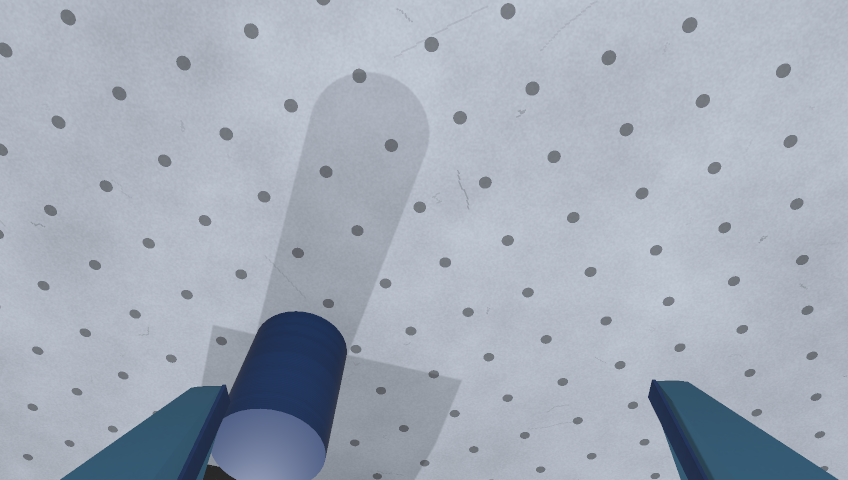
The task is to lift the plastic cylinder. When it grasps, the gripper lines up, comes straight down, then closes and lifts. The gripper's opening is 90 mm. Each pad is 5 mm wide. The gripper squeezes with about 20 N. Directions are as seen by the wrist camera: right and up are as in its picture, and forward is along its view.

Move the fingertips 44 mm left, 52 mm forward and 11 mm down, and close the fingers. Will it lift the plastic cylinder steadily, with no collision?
Yes

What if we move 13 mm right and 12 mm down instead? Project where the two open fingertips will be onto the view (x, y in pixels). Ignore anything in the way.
(287, 448) and (709, 444)

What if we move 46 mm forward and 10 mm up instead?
(283, 316) and (584, 311)

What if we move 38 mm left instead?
(52, 393) and (471, 388)

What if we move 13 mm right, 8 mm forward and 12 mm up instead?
(297, 329) and (692, 324)
